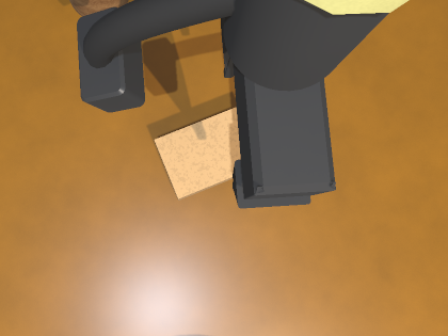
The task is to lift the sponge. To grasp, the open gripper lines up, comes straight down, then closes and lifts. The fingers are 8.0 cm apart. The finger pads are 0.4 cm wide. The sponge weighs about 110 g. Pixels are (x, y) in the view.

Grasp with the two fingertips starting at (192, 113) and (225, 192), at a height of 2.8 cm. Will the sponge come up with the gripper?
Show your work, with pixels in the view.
Way in: clear.
Between the pads: nothing. They close 0.3 cm short of it.
Answer: No
